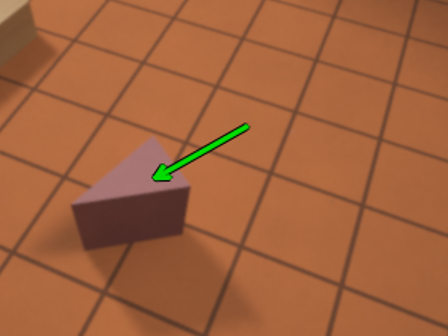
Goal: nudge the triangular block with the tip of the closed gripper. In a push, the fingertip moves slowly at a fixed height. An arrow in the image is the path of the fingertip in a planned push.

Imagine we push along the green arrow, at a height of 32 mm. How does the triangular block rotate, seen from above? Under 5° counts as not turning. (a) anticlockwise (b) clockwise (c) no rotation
c
